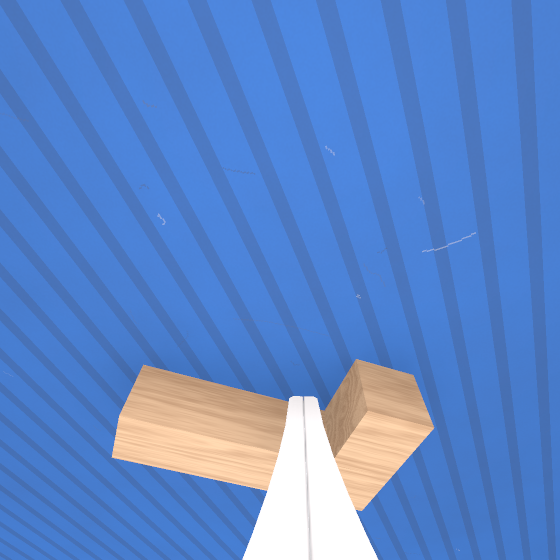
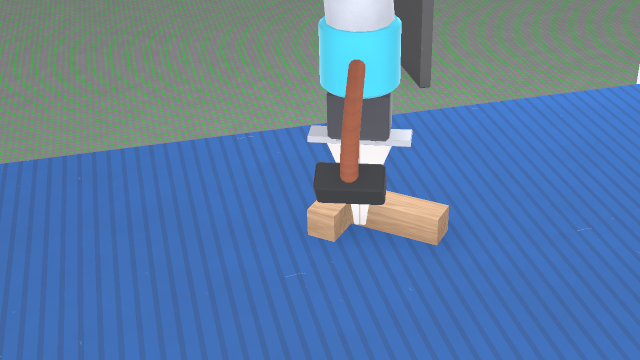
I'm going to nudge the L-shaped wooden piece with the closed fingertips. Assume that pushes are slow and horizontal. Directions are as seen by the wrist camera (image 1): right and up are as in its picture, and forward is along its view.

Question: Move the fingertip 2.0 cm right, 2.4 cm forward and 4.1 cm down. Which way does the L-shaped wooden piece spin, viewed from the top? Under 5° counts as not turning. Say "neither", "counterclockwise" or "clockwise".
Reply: clockwise

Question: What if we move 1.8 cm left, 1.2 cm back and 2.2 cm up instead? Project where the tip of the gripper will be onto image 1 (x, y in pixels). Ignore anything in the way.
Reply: (255, 351)

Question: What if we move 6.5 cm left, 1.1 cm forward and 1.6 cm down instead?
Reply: (150, 429)

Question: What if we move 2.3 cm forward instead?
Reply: (299, 384)
